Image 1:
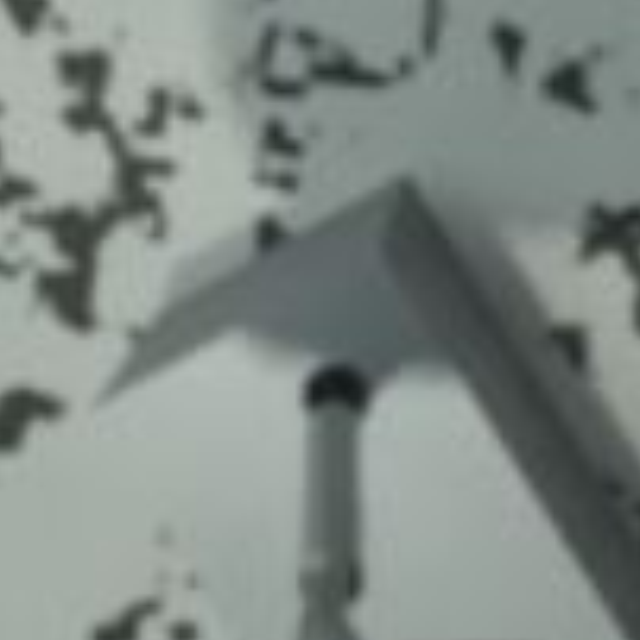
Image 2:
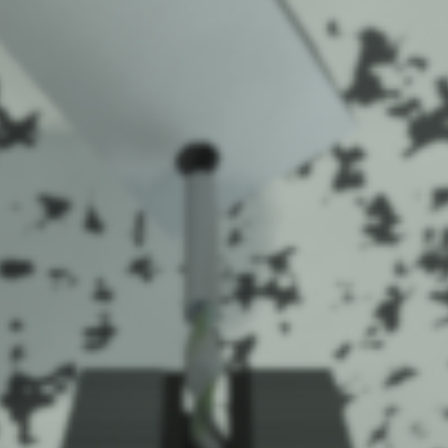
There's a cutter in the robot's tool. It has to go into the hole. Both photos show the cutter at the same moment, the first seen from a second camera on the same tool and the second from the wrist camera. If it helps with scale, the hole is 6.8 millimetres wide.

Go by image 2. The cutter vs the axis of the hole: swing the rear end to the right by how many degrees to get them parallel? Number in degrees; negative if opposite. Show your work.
Leading end at [200, 184]
30 mm back along its center line: [203, 336]
If it were straight, that would be at [241, 329]
The difference has a component of 38.1 px to the left
At about 8.48 px/mm, that's 38.1 / 8.48 = 4.5 mm
Its rear end leans asin(4.5 / 30) = 9° that way, so its leading end points to the right
=> 9
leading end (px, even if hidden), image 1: [332, 426]
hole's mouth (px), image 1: [336, 397]
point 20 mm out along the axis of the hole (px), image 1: [299, 505]
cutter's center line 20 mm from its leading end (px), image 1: [332, 539]
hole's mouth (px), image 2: [197, 160]
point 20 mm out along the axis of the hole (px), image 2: [222, 245]
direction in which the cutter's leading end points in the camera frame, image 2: [0.00, -0.59, 0.80]
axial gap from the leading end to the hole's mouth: 5.9 mm
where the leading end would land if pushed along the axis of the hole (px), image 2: [193, 160]
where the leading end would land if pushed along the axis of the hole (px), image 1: [342, 397]

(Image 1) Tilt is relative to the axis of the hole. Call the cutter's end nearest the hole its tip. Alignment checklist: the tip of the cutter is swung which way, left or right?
left

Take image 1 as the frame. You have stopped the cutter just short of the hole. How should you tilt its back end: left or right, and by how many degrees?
Left, 8°
